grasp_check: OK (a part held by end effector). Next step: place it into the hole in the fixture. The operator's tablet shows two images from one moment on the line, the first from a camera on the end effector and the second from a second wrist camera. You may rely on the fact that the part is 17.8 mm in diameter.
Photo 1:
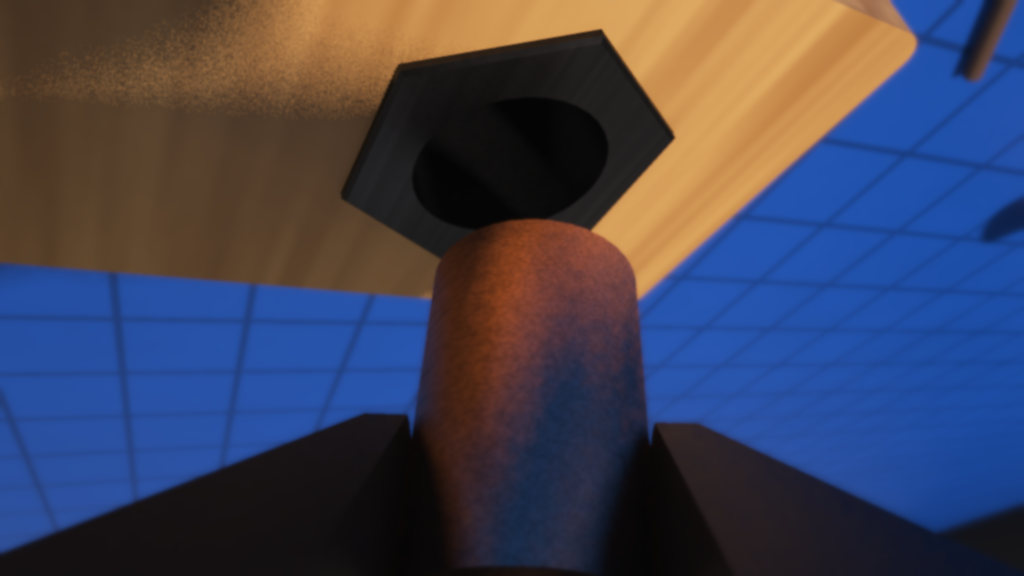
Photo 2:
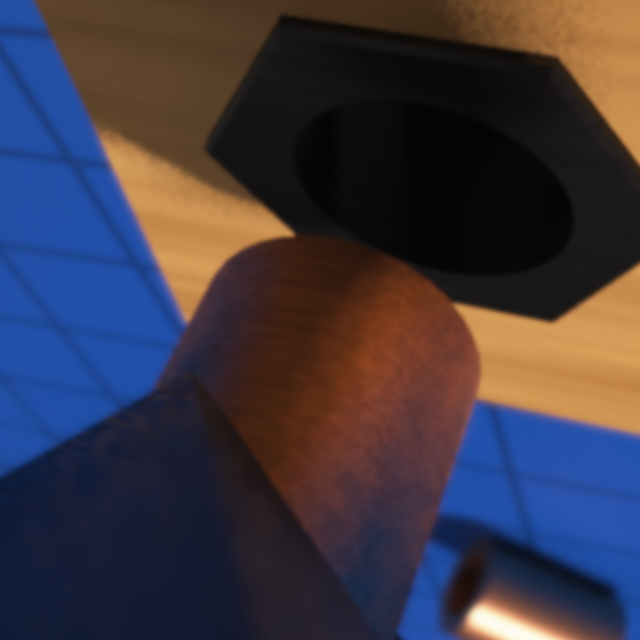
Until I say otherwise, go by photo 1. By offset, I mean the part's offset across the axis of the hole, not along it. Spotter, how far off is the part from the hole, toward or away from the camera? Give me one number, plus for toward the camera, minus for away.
-2.9 mm
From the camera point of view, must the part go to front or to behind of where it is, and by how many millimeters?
To front, 2.9 mm
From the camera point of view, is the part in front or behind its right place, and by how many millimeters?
Behind, 2.9 mm
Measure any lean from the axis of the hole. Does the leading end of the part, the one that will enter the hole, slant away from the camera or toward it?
away
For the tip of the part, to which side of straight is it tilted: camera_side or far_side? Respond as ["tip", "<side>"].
["tip", "far_side"]
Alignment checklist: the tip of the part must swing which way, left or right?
left
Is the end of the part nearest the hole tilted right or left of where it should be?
right
